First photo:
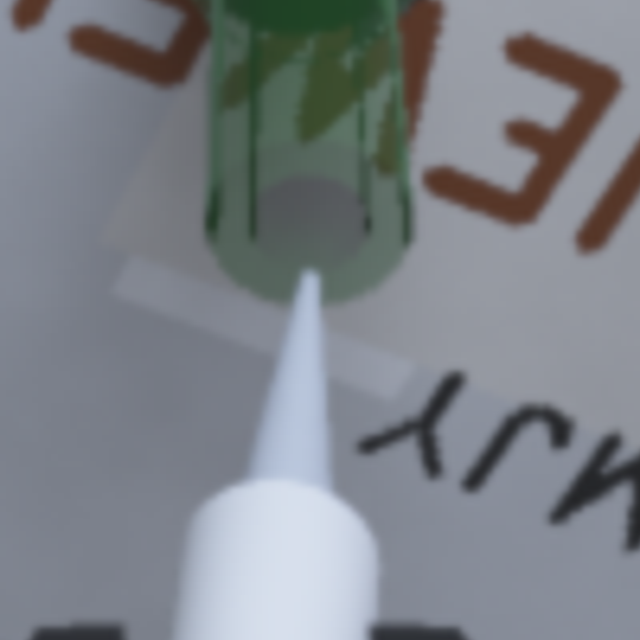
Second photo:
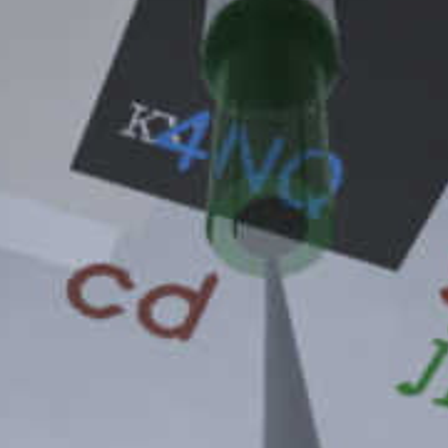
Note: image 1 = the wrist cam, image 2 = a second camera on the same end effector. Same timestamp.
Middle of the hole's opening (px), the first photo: (309, 224)
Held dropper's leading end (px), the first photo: (309, 279)
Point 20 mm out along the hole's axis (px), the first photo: (314, 416)
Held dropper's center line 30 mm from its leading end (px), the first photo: (280, 553)
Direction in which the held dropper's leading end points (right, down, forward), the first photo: [0.13, -0.42, 0.90]
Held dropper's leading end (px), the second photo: (271, 260)
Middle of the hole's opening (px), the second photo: (270, 227)
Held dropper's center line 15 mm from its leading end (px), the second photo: (284, 380)
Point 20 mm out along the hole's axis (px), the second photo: (270, 364)
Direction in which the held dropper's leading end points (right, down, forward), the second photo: [-0.14, -0.53, 0.84]
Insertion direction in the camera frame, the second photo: [-0.07, -0.44, 0.90]
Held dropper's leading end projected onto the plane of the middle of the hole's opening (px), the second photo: (271, 225)
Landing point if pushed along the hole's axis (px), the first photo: (308, 227)
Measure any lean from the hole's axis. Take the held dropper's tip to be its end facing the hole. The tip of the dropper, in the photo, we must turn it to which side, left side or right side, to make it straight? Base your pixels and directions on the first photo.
left
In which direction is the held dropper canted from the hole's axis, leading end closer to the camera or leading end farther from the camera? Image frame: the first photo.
Farther
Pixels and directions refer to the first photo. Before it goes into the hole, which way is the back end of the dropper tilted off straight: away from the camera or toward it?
The back end is tilted 6° toward the camera.
